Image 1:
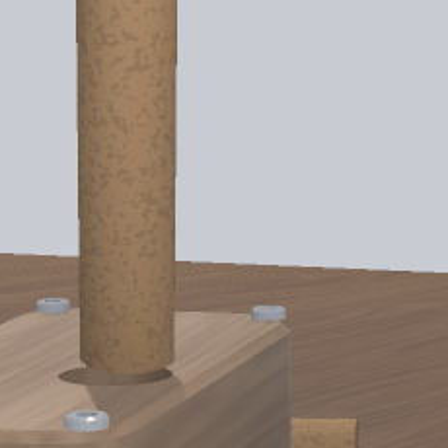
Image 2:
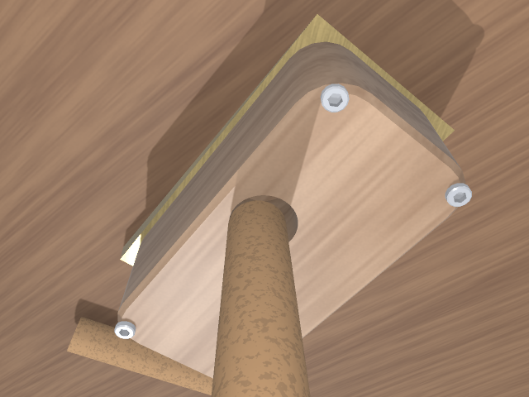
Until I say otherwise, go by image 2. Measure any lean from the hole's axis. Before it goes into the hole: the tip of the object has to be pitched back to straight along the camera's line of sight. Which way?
Toward the lens

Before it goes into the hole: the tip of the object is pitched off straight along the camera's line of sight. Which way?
Away from the lens

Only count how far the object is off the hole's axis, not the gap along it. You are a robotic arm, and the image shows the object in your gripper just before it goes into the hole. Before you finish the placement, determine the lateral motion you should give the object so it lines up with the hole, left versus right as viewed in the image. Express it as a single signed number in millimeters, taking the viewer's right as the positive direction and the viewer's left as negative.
+2 mm

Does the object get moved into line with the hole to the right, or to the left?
right

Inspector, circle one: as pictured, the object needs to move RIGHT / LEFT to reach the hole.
Right

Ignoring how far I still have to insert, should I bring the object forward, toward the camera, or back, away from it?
I should bring it back.
